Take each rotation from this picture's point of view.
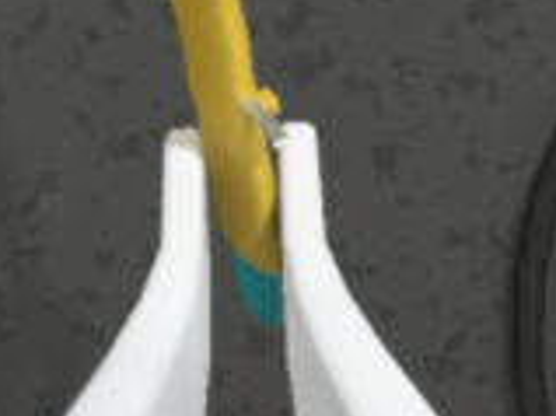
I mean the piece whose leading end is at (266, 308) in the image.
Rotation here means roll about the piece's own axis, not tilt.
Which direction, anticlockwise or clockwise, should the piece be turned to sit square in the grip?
Clockwise
